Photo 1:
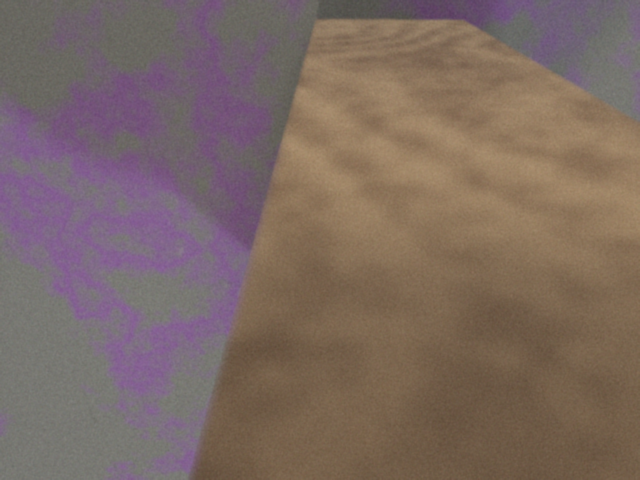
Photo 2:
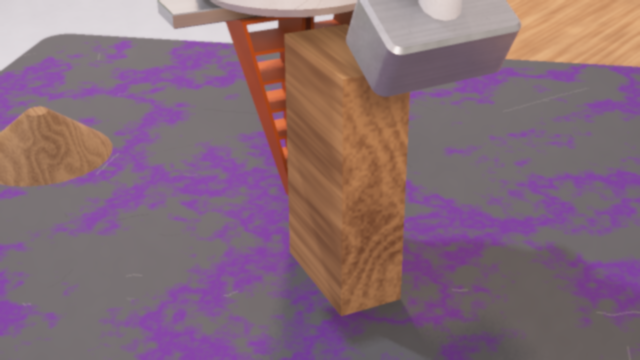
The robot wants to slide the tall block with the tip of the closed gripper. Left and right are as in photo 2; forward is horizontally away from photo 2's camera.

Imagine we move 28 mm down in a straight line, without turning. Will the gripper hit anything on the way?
Yes.
